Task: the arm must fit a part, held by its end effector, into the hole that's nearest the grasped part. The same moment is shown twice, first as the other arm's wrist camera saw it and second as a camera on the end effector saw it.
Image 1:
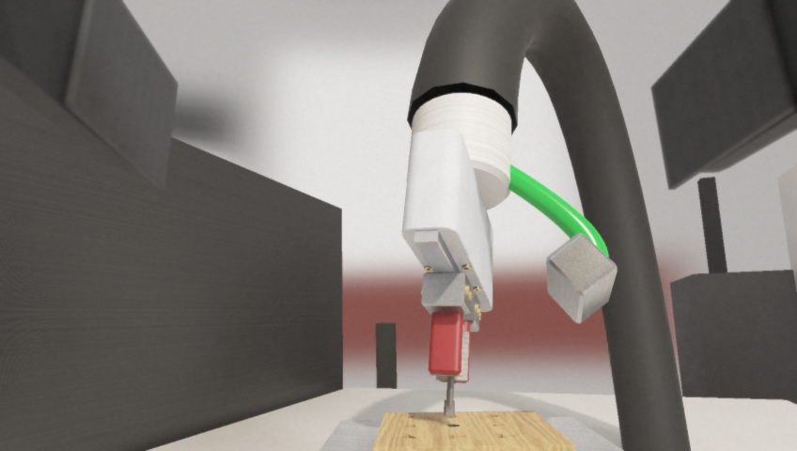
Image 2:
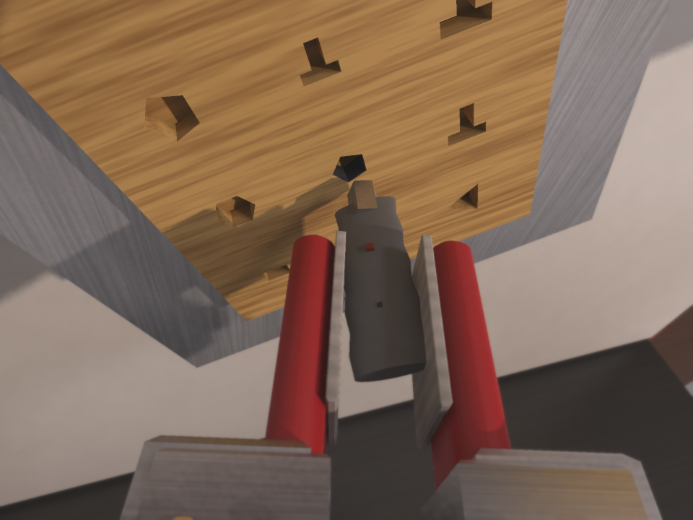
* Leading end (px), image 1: [449, 416]
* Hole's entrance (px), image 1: [453, 425]
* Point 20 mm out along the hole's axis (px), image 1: [452, 385]
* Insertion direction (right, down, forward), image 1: [0.02, 0.99, -0.17]
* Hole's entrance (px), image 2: [350, 167]
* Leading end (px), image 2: [361, 189]
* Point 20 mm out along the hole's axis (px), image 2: [382, 243]
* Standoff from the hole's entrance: 4.5 mm
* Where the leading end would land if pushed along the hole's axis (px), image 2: [355, 174]
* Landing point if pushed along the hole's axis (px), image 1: [449, 425]
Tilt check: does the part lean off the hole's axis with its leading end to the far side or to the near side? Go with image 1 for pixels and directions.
Near side
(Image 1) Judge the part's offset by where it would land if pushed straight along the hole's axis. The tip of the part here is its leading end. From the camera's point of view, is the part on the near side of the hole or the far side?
The near side.
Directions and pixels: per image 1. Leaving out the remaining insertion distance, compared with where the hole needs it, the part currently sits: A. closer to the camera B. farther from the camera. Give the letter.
A
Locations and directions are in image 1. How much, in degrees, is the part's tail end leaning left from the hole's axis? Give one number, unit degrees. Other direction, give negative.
-5
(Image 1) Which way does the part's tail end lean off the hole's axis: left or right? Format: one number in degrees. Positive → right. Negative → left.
5
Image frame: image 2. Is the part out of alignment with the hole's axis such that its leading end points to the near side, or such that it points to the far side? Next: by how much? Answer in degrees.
6 degrees to the far side
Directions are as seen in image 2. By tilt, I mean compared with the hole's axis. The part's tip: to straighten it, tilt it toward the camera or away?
Toward, by 6°.
